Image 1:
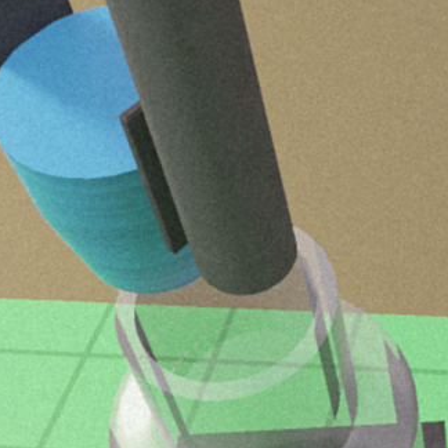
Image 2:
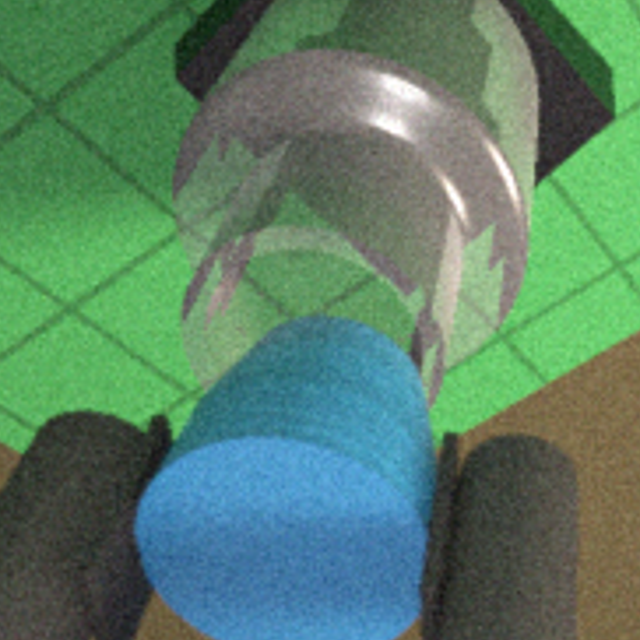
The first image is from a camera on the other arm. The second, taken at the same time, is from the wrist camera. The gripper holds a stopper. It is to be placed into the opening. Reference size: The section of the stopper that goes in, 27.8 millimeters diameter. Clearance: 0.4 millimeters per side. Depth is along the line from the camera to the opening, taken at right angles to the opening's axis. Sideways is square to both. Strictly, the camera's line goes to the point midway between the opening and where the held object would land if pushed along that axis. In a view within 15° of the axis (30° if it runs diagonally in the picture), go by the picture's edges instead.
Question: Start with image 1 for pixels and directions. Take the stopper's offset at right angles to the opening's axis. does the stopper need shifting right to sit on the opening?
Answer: yes
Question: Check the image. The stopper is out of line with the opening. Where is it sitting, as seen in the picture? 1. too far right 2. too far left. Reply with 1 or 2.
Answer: 2
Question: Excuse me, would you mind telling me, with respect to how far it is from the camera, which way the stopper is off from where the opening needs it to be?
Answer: Too far from the camera
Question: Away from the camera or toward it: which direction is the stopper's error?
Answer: Away from the camera.
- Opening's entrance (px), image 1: (225,302)
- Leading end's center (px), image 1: (158,232)
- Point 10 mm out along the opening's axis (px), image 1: (213,265)
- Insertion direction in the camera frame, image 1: [0.08, 0.59, 0.81]
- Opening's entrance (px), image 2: (315,349)
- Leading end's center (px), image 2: (335,395)
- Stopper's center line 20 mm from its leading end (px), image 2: (306,494)
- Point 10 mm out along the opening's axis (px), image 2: (302,388)
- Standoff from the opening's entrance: 17.4 mm
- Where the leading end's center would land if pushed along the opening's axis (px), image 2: (355,325)
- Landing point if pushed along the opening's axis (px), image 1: (182,298)
